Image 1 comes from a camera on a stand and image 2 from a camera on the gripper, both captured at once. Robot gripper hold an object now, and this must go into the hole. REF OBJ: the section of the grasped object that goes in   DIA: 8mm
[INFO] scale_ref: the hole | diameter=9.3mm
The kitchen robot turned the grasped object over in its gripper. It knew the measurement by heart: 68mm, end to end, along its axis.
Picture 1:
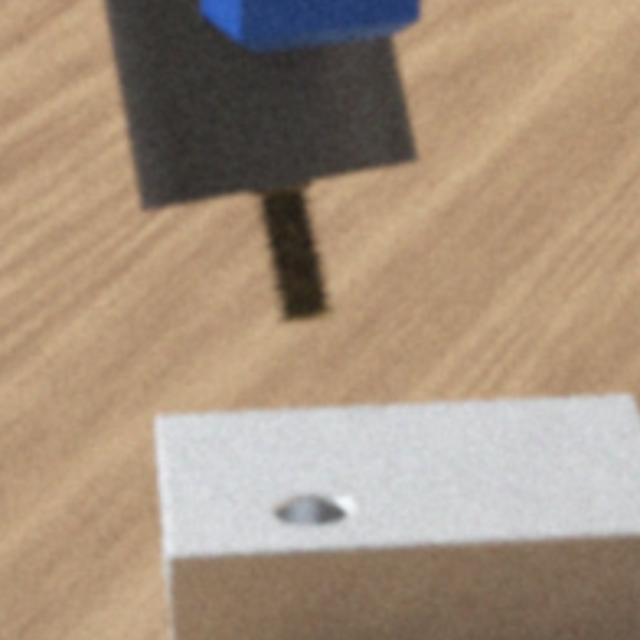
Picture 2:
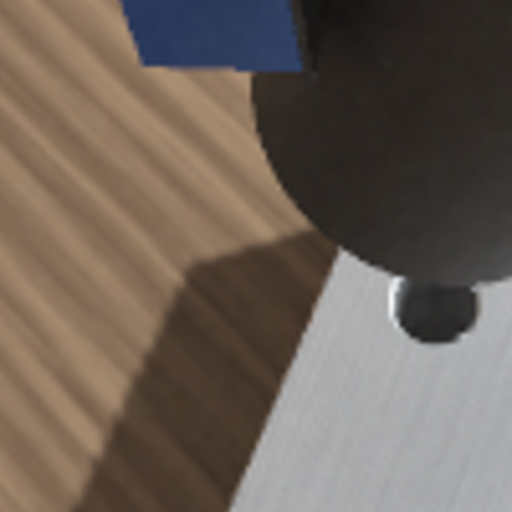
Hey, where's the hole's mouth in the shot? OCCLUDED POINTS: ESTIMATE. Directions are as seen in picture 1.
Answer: [312, 509]

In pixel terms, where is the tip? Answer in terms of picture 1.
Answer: [307, 320]

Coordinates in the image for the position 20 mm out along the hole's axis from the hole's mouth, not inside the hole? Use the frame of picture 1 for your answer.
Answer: [306, 359]

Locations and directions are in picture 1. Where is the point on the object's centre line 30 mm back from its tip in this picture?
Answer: [258, 71]

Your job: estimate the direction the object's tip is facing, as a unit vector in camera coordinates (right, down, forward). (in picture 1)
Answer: [0.18, 0.97, 0.17]

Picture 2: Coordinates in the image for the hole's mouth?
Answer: [434, 301]

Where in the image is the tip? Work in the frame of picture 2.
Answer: [380, 184]

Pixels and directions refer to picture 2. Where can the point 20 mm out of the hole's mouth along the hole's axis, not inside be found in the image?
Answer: [428, 227]

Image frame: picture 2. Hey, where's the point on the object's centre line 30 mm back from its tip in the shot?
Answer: [483, 34]

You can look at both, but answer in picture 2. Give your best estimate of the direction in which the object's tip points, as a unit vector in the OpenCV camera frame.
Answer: [-0.30, 0.57, 0.76]

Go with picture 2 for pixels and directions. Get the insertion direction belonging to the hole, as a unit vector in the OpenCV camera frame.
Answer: [0.04, 0.58, 0.81]

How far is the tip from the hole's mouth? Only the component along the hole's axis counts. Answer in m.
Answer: 0.0268 m

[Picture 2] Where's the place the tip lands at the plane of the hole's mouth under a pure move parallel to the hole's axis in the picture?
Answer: [394, 287]

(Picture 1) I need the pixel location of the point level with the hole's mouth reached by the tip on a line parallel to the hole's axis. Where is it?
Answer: [315, 524]

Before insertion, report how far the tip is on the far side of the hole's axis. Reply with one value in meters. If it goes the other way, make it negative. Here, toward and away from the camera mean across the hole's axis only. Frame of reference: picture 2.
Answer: 0.0021

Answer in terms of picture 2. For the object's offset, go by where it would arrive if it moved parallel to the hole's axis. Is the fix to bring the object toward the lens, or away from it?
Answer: Toward the lens, 2.1 mm.

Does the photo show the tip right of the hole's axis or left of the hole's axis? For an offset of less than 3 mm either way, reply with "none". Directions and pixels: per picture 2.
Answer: Left

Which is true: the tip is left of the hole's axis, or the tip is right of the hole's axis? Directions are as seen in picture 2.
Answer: Left

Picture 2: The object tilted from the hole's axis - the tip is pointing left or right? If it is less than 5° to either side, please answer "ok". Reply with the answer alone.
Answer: Left
